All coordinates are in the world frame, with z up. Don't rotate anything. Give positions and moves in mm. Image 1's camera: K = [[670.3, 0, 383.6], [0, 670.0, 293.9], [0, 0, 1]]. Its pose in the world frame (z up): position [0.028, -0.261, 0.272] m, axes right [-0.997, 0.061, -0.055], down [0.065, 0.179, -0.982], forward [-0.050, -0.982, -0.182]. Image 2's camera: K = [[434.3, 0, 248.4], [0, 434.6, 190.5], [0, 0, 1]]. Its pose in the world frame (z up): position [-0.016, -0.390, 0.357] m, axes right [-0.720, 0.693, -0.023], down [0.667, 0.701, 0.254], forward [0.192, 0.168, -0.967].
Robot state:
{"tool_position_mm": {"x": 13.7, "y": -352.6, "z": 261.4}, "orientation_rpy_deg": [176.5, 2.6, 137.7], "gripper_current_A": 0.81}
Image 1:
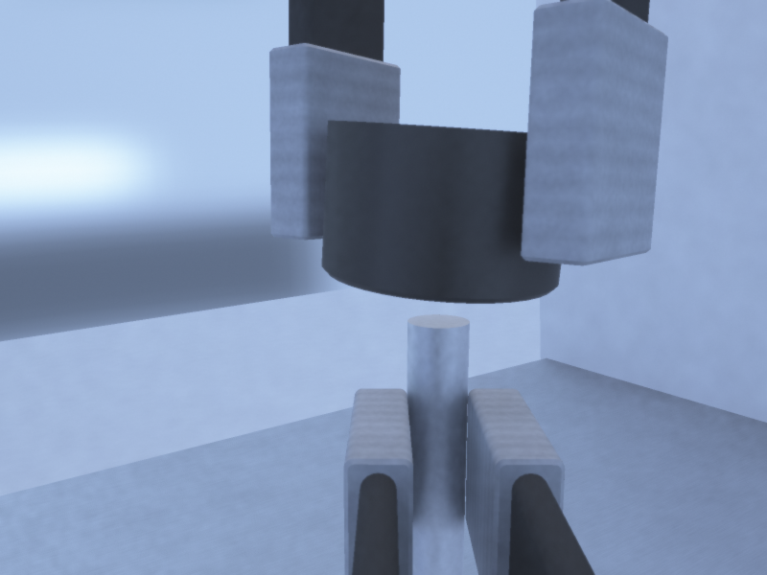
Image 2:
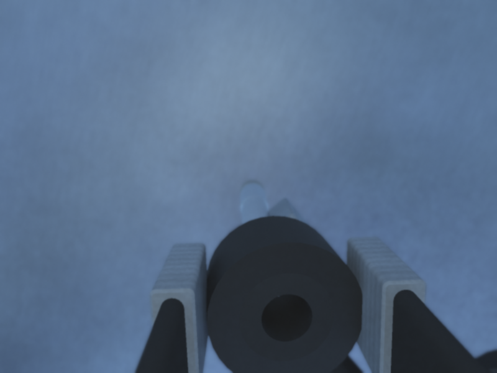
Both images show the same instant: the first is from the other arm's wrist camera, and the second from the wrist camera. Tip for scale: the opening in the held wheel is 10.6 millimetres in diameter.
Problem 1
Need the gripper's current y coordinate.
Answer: -352.6
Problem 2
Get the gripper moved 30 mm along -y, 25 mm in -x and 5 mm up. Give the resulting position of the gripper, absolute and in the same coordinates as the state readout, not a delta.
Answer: {"x": -11.3, "y": -382.6, "z": 266.4}
